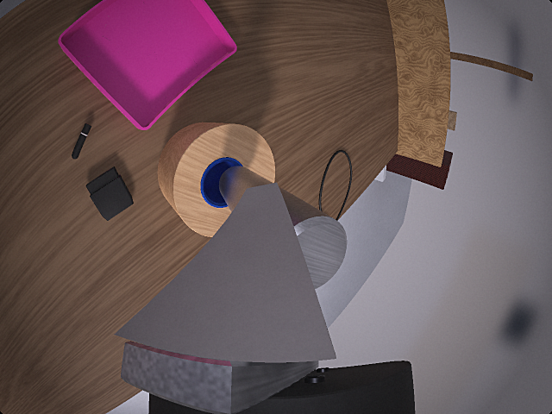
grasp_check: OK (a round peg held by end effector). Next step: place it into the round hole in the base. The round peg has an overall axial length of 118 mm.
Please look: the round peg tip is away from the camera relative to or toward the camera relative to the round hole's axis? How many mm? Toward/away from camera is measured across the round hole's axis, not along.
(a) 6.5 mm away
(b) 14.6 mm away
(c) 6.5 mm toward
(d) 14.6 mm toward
a
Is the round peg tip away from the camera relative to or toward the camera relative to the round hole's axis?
away
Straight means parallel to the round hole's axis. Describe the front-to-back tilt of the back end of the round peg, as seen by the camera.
Leaning toward the camera
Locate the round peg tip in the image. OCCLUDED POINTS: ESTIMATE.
(236, 183)
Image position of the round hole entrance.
(225, 183)
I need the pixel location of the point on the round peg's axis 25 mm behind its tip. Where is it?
(244, 191)
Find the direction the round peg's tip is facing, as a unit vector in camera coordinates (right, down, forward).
[-0.38, -0.31, 0.87]
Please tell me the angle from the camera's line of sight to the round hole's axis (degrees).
33
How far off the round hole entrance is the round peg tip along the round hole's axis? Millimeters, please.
6.1 mm
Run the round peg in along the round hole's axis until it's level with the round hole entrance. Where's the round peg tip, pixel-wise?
(233, 181)
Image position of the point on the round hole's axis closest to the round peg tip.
(228, 185)
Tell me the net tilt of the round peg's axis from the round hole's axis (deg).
20
